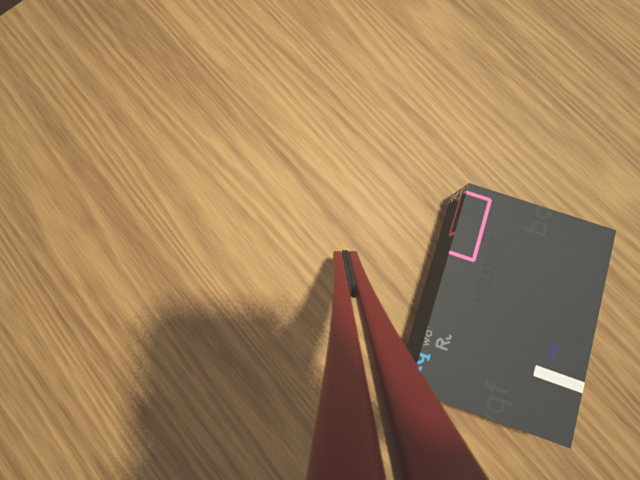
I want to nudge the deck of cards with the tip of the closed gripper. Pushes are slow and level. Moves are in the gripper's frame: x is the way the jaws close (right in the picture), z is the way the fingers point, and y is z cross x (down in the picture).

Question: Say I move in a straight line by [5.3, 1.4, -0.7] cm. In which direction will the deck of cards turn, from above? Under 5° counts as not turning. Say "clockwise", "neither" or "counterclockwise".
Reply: neither

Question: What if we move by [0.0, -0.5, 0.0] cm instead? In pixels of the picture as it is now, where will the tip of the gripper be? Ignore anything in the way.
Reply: [344, 245]

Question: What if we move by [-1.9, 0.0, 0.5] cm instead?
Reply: [304, 252]

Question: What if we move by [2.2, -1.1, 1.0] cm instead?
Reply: [389, 226]

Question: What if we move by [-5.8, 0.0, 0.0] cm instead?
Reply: [220, 256]
